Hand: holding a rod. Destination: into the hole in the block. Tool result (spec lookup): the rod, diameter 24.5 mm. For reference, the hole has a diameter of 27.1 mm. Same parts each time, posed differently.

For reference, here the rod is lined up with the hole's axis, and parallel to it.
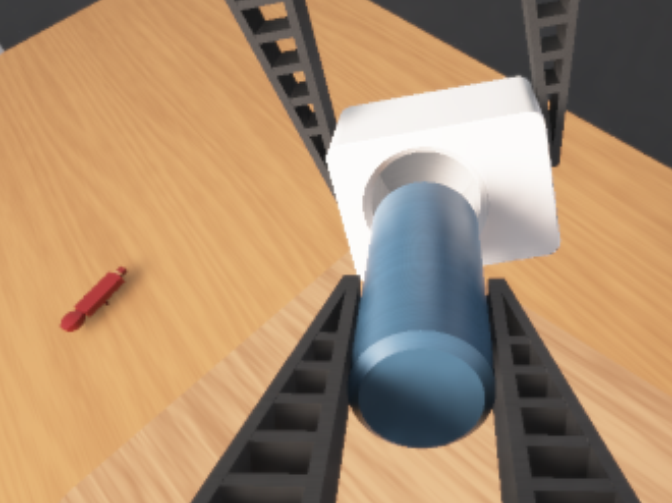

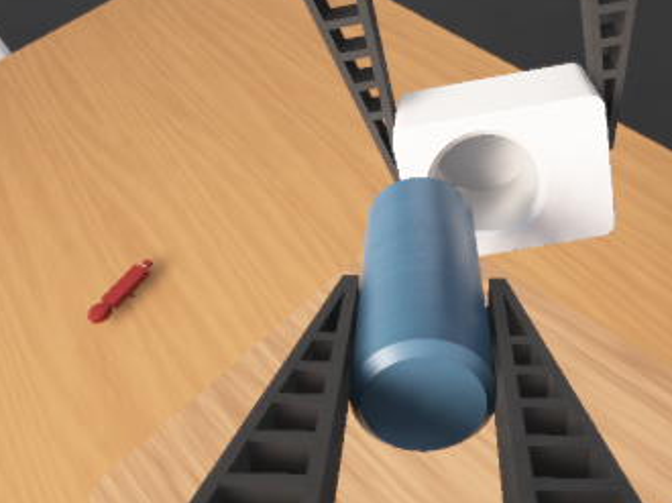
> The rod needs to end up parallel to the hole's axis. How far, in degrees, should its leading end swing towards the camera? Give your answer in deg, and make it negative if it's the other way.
-3
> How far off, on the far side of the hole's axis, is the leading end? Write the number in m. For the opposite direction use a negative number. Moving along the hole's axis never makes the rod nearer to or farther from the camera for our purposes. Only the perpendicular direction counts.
-0.0011
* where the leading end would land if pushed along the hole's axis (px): (421, 187)
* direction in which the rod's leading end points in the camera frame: [-0.04, -0.50, 0.87]

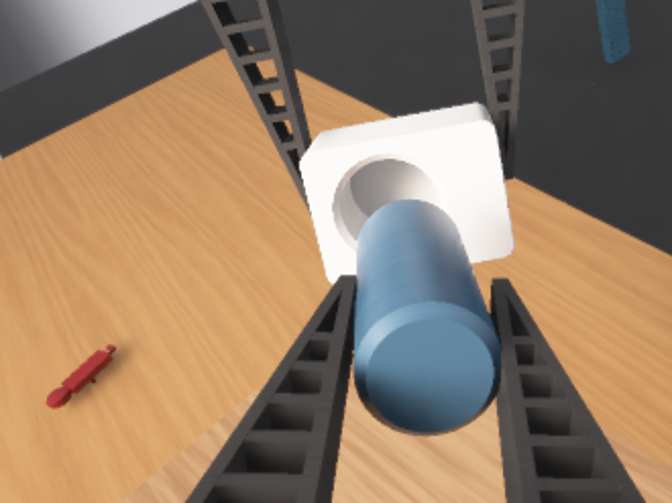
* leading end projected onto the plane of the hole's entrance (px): (412, 211)
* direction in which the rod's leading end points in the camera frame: [-0.10, -0.32, 0.94]

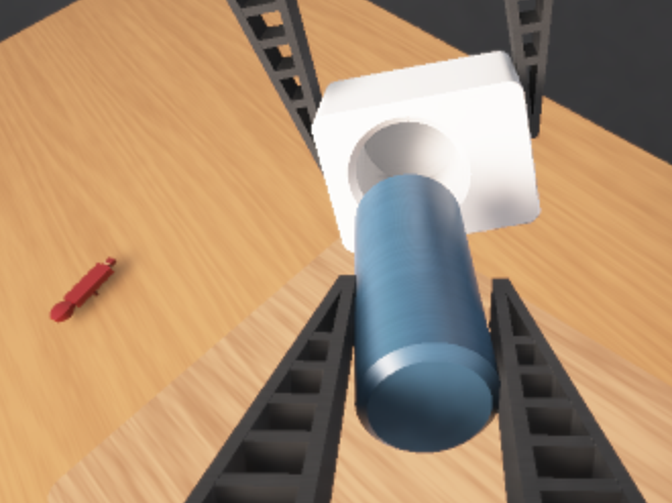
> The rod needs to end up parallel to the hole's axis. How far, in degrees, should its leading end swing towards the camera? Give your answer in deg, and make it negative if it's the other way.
-4
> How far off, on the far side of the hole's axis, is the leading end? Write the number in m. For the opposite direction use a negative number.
0.0020
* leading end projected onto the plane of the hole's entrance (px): (409, 182)
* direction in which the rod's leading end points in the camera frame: [-0.10, -0.52, 0.85]

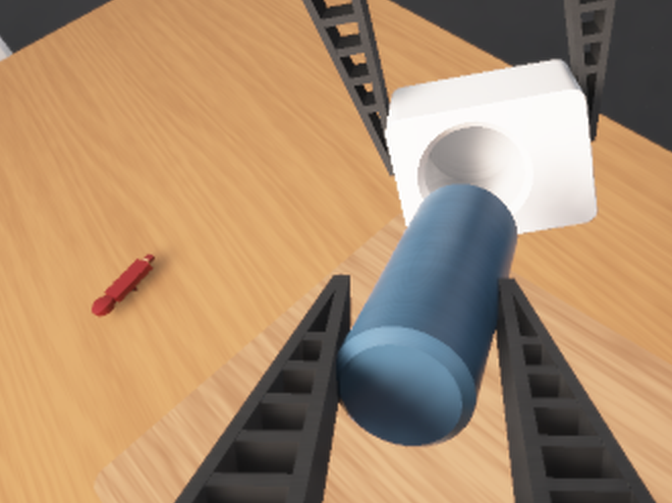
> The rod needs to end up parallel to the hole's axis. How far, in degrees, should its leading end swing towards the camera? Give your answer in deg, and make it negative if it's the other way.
2
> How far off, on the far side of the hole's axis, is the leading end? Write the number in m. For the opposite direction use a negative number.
-0.0006
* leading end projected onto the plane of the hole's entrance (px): (461, 176)
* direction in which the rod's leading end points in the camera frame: [0.20, -0.44, 0.88]

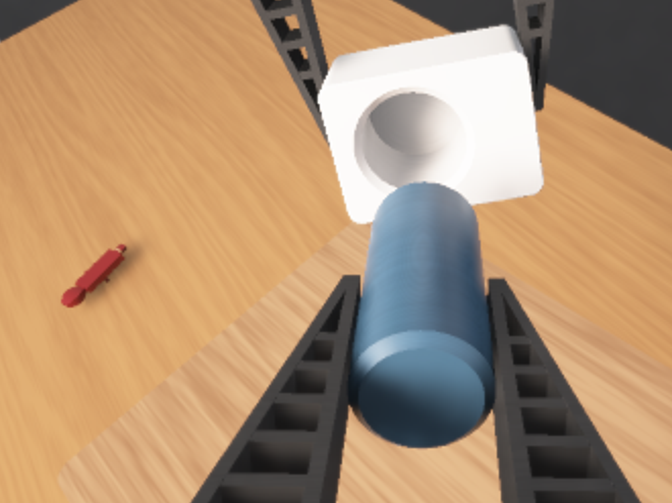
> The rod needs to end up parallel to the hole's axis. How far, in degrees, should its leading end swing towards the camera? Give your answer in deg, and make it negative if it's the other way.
0
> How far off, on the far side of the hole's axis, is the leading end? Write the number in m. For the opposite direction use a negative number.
0.0101
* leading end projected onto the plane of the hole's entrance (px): (426, 182)
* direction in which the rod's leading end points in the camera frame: [-0.01, -0.46, 0.89]

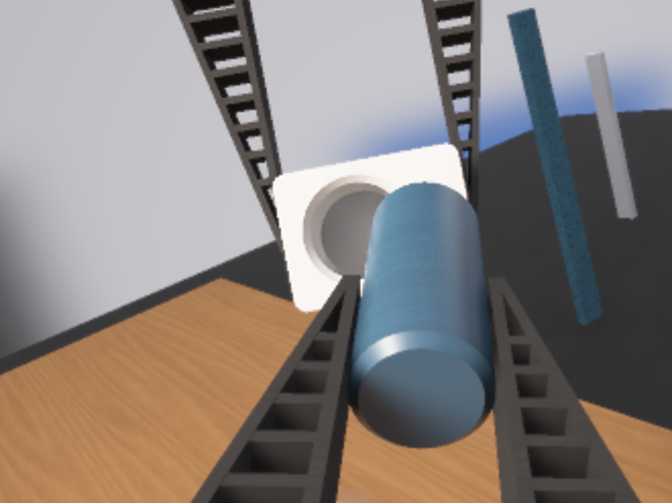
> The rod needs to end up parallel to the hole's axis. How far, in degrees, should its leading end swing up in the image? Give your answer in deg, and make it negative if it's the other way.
-30
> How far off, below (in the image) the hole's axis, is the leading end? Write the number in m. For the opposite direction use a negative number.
0.0005
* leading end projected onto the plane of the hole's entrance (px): (422, 232)
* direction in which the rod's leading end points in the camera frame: [-0.01, -0.46, 0.89]

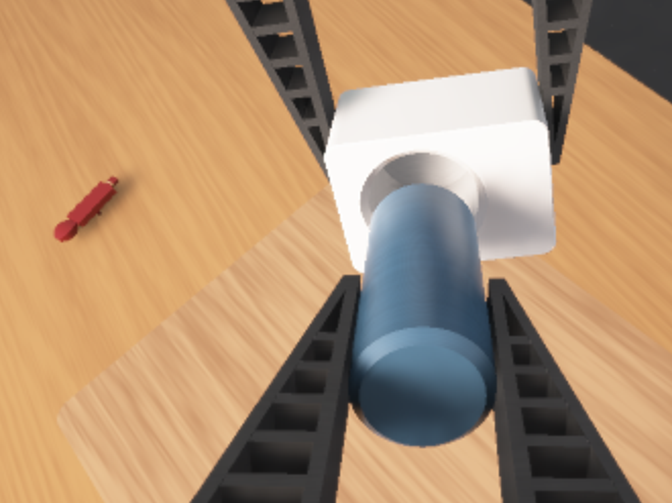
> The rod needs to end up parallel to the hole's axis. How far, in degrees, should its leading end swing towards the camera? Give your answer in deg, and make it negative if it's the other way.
10
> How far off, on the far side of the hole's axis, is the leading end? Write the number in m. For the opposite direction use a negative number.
-0.0003
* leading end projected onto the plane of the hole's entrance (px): (423, 204)
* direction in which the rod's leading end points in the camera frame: [-0.03, -0.44, 0.90]
